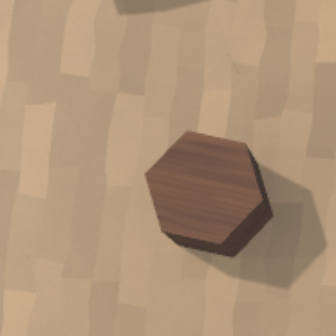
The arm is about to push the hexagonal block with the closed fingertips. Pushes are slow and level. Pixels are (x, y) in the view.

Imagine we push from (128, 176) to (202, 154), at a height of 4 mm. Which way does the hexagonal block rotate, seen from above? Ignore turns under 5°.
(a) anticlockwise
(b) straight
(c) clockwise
c
